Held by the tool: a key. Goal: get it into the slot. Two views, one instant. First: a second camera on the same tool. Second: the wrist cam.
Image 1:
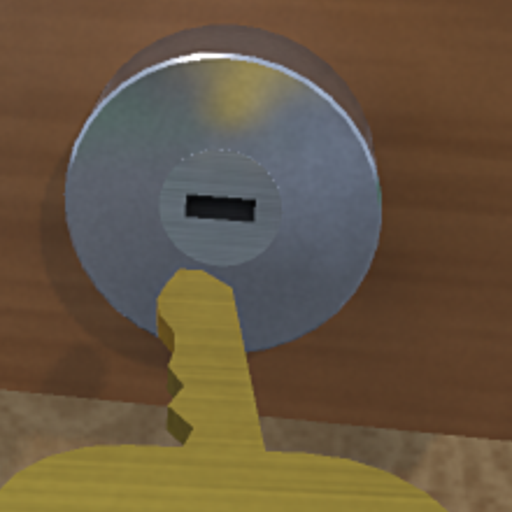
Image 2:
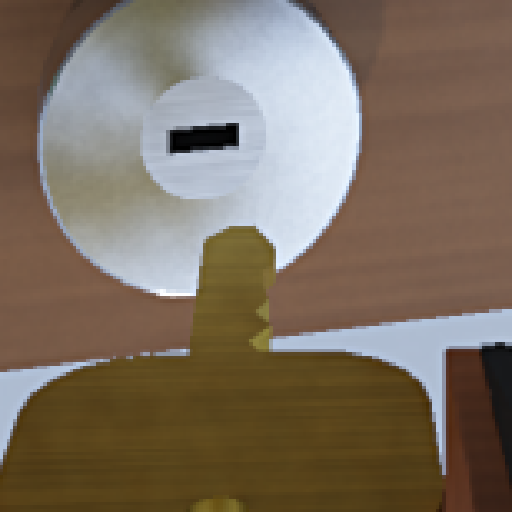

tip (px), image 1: (190, 279)
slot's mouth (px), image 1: (220, 208)
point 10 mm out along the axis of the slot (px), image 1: (213, 249)
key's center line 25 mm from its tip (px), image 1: (213, 455)
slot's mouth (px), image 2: (203, 138)
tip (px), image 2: (242, 235)
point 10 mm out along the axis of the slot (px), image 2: (214, 172)
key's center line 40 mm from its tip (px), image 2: (223, 464)
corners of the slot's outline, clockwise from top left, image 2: (167, 129), (238, 122), (239, 146), (168, 154)
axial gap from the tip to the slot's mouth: 21.1 mm
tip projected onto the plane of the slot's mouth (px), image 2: (217, 156)
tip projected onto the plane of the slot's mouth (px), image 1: (208, 188)
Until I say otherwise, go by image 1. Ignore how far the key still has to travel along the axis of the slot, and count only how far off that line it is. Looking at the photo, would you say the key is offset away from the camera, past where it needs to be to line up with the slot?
No
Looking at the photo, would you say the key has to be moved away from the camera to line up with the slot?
Yes
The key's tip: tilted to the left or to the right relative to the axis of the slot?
left
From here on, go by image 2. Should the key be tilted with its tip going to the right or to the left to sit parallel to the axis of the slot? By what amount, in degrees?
left, 8°
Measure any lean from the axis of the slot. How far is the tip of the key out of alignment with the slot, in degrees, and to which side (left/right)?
8 degrees, right
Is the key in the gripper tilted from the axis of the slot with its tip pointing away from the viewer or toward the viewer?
away
